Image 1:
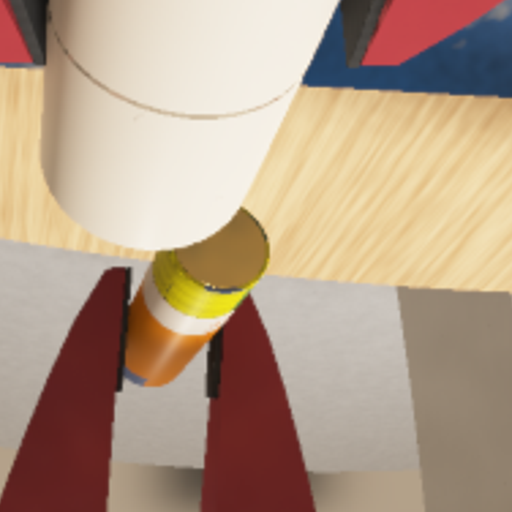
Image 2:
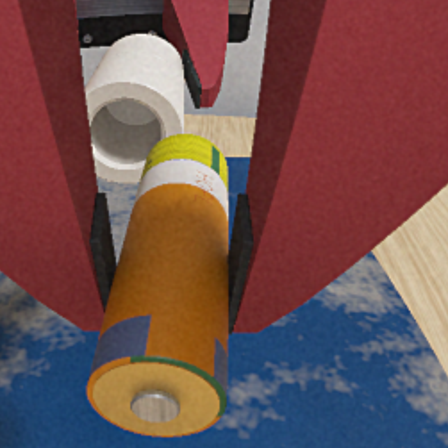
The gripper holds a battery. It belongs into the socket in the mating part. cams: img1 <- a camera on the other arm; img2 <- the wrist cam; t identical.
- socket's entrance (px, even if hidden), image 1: x=146, y=155
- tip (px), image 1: x=220, y=243
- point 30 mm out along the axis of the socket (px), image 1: x=124, y=237
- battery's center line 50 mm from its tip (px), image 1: x=164, y=328
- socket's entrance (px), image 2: x=125, y=134
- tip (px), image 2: x=186, y=170
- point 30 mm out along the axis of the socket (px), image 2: x=112, y=183
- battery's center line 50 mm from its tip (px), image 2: x=168, y=307
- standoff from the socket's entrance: 25 mm
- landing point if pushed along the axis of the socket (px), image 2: x=186, y=130
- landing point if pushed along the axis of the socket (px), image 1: x=253, y=175
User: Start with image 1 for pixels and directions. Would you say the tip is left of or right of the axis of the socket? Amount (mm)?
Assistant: right, 18 mm
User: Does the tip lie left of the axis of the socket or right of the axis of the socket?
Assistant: right
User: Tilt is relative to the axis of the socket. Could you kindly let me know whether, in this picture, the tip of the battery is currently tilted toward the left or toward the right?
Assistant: The tip is tilted toward the right.
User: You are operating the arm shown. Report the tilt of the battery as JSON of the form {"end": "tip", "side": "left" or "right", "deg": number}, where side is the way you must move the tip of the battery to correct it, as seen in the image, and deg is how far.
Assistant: {"end": "tip", "side": "left", "deg": 3}
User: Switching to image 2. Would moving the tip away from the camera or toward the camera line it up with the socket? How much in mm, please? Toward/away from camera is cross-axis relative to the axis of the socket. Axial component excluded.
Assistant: away, 4 mm
